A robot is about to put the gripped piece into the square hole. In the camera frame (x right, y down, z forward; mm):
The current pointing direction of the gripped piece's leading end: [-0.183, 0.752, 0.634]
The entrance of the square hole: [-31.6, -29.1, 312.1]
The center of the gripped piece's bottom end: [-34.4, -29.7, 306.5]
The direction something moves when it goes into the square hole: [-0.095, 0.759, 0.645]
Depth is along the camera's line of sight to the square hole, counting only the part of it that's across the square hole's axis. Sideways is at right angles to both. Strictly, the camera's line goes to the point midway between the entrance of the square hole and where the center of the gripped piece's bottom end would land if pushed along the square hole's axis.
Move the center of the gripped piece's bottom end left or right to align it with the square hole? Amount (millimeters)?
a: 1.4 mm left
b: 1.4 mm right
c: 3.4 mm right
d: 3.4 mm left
c

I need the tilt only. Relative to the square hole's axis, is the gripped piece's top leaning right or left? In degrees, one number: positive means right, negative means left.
5

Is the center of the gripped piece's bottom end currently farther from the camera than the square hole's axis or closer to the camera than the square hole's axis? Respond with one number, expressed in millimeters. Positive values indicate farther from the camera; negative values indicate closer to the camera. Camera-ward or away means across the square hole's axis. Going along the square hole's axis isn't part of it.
-3.6
